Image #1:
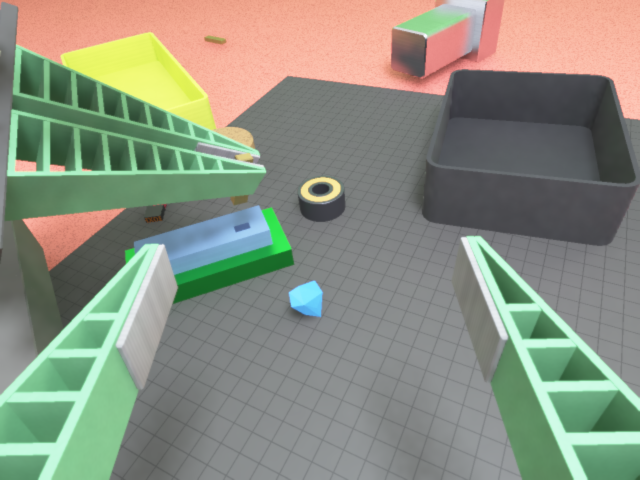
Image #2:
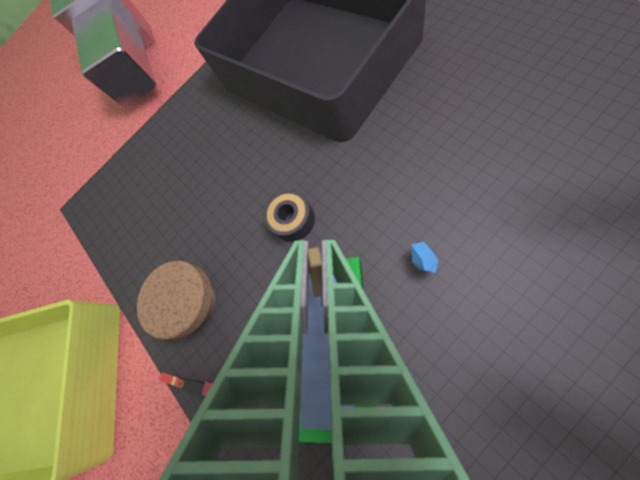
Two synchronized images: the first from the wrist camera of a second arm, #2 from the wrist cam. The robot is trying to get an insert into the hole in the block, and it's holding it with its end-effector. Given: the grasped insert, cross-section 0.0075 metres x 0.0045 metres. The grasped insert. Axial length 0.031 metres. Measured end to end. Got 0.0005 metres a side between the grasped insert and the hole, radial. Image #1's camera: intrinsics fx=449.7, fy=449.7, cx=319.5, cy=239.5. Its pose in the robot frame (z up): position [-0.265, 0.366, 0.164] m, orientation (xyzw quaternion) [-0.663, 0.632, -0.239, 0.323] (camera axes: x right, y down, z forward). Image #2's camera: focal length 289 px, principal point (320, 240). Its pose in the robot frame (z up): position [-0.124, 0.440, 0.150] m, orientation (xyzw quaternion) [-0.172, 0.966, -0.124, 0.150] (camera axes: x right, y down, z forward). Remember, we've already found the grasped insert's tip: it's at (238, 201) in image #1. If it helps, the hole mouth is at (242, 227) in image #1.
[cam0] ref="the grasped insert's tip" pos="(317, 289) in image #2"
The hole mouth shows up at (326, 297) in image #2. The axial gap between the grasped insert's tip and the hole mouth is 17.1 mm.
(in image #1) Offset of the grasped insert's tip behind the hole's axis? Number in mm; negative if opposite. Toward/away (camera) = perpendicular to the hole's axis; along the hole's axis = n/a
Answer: 0
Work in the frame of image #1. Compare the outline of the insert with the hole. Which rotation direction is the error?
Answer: Counterclockwise
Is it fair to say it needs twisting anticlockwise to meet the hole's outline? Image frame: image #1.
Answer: No
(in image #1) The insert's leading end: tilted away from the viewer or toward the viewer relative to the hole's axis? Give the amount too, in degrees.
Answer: 12.9 degrees away
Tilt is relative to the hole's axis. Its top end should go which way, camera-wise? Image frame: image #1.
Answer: Away from the camera.
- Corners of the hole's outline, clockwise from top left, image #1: (233, 226), (248, 222), (250, 228), (235, 232)
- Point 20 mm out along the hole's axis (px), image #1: (234, 198)
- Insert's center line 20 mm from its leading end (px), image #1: (242, 173)
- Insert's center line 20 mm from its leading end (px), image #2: (315, 269)
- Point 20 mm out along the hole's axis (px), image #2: (315, 292)
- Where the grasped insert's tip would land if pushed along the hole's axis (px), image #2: (325, 293)
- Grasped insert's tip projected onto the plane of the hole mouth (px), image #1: (245, 226)
